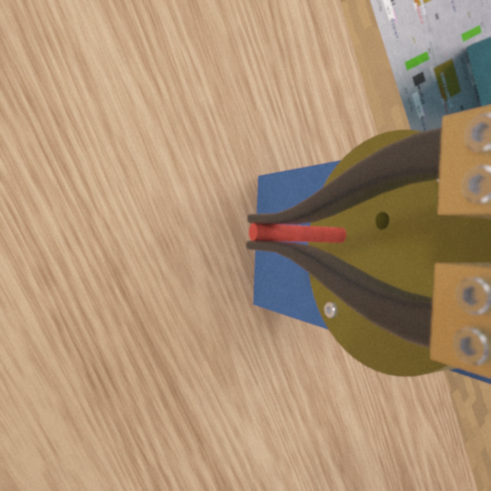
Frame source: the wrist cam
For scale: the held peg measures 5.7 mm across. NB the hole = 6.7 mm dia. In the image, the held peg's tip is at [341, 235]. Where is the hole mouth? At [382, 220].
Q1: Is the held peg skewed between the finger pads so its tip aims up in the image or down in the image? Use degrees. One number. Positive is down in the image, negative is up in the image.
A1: 0
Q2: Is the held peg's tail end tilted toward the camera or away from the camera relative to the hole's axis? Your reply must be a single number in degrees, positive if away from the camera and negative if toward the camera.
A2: 0
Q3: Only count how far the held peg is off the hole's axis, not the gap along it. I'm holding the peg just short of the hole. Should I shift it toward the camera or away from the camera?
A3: I should shift it toward the camera.
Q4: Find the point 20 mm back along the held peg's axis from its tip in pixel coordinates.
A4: [297, 233]
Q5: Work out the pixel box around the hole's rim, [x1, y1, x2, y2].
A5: [375, 211, 389, 229]
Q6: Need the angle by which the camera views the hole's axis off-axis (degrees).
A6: 43 degrees
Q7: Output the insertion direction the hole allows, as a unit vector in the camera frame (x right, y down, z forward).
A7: [0.87, 0.02, 0.49]
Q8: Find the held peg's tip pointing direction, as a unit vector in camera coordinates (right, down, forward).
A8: [0.87, 0.02, 0.49]
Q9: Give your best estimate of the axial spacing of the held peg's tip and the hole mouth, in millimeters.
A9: 11 mm
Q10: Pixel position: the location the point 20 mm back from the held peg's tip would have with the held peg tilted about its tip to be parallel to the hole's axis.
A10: [297, 233]
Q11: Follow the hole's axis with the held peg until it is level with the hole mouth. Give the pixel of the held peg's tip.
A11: [363, 236]
